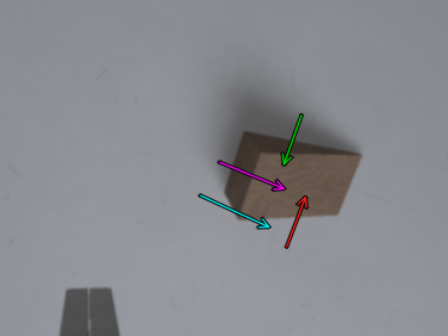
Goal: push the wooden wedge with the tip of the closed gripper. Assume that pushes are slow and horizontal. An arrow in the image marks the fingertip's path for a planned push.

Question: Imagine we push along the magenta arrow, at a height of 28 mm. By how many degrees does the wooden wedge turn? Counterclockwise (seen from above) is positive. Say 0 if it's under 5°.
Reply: 0
